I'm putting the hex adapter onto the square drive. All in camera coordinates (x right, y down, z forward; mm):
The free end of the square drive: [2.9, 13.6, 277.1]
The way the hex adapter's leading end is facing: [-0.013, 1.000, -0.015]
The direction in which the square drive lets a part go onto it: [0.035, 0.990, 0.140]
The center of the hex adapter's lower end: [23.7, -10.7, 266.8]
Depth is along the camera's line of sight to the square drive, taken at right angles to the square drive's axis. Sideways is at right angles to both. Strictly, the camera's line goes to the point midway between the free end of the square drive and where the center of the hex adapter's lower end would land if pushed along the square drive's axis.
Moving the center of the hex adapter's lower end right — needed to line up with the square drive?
No

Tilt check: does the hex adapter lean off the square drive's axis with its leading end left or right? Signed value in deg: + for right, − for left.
-2.3

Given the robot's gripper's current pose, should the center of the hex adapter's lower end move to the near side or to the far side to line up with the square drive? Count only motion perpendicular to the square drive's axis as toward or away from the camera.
Far side

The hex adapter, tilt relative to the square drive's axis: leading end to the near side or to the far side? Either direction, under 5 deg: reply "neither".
Near side
